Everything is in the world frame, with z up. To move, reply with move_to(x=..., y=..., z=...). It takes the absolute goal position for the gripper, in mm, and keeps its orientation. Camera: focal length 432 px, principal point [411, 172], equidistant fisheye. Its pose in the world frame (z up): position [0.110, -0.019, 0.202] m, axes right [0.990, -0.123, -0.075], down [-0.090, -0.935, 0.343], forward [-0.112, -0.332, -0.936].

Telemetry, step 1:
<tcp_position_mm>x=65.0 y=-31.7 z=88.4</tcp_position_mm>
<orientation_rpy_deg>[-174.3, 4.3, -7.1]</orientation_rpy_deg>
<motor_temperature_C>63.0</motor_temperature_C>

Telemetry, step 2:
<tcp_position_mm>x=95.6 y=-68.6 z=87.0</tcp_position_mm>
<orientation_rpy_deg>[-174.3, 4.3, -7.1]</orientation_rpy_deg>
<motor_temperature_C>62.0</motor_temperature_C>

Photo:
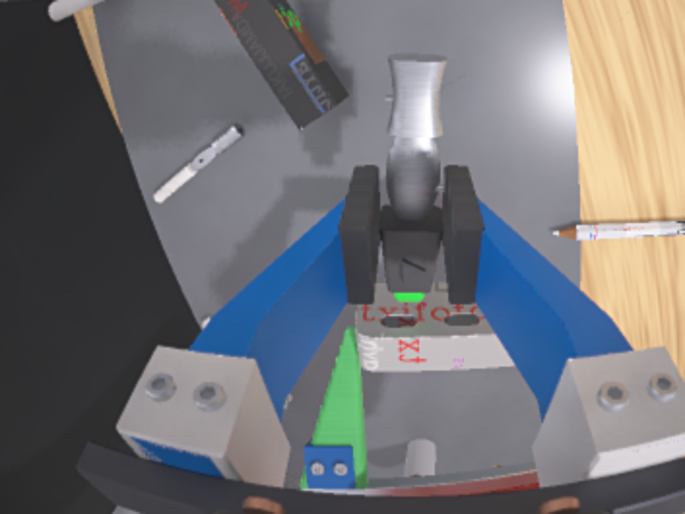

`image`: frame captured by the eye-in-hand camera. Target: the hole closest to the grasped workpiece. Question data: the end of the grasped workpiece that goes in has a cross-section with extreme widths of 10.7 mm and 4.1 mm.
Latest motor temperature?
62.0 C

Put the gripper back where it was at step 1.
move_to(x=65.0, y=-31.7, z=88.4)

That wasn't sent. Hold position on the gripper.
move_to(x=95.6, y=-68.6, z=87.0)
